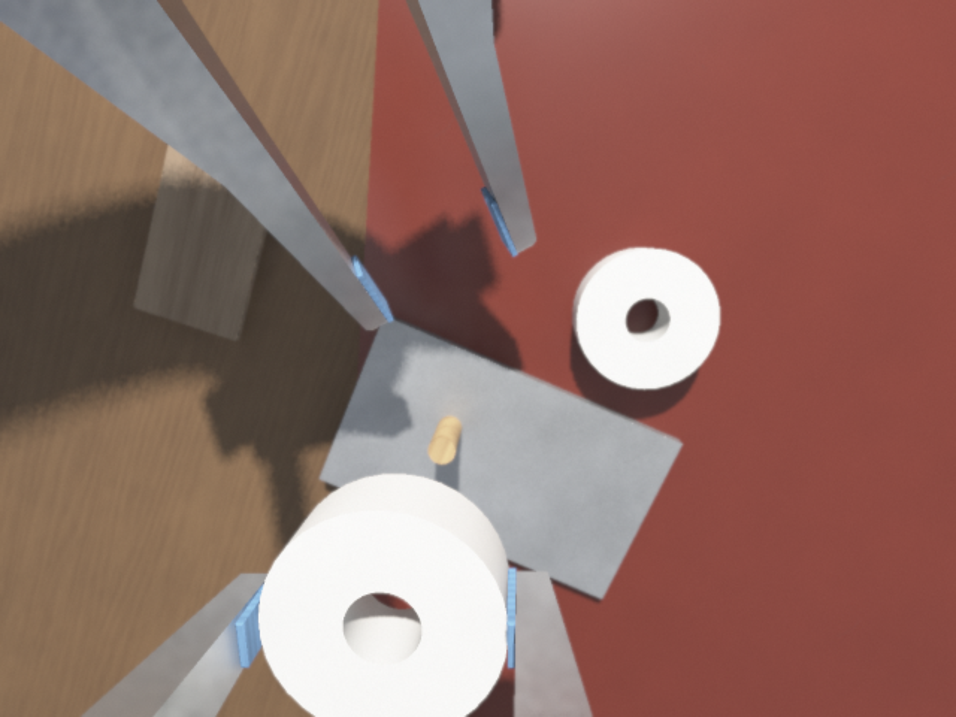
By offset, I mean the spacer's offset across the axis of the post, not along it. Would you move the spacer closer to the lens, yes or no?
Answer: Yes

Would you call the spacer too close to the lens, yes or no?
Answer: No

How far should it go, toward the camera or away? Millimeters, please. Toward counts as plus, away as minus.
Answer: +1.7 mm
